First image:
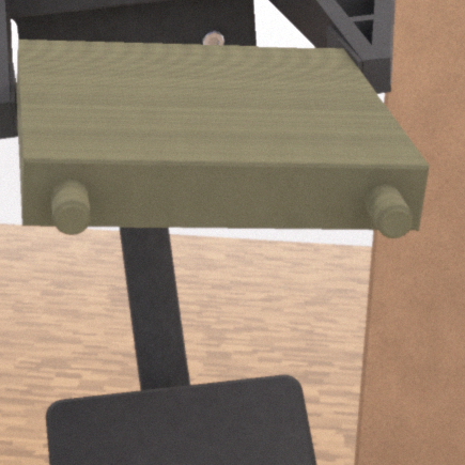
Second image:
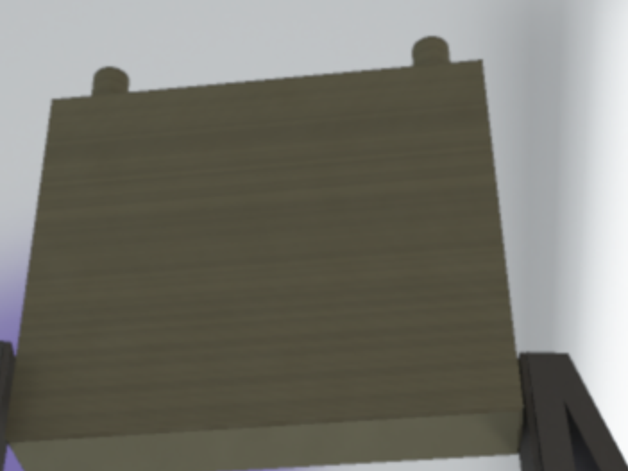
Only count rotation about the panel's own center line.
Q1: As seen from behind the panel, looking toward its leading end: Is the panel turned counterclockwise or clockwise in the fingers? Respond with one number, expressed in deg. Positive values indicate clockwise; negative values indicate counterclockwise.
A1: -8
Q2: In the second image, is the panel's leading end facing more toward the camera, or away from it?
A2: away
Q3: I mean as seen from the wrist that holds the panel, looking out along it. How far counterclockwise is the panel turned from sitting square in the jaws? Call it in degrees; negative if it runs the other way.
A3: 8
